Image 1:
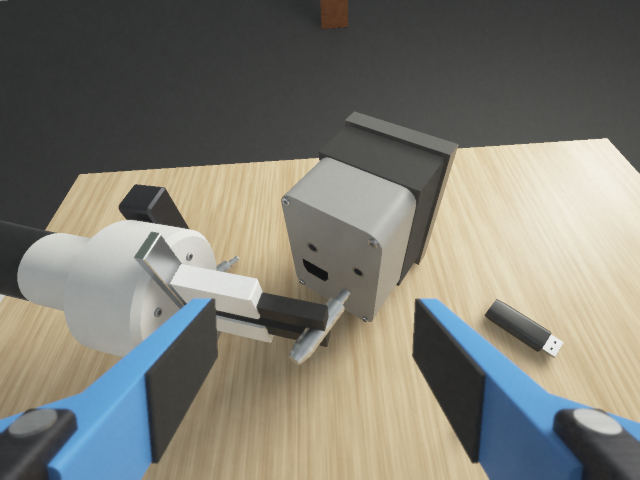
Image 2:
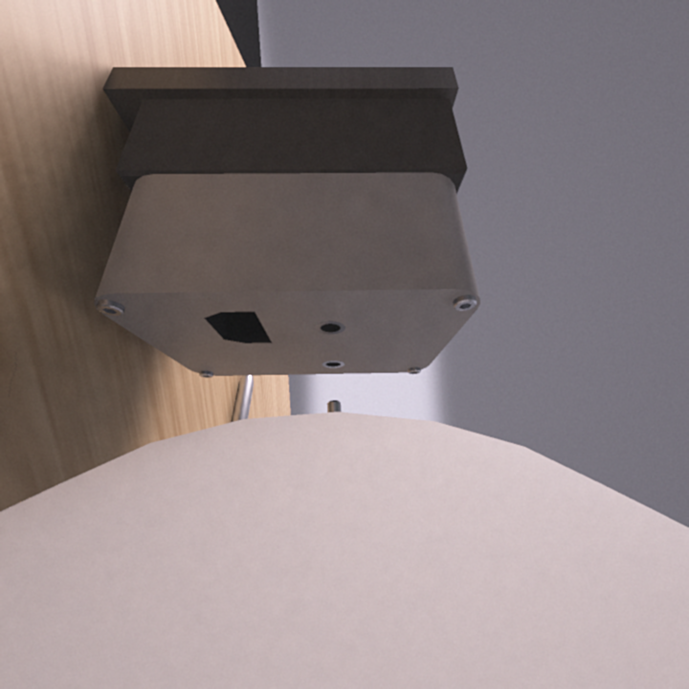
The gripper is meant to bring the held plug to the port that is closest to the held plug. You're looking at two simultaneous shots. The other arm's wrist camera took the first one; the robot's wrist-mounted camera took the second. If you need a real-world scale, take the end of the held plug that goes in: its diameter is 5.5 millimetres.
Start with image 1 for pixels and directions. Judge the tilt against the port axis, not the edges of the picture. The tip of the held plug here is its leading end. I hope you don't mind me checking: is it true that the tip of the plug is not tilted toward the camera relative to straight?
Yes
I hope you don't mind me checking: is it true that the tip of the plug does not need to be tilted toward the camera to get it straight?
No
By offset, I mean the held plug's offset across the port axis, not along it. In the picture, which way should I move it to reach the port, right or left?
left
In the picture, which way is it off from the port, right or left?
right
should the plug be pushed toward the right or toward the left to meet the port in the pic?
toward the left
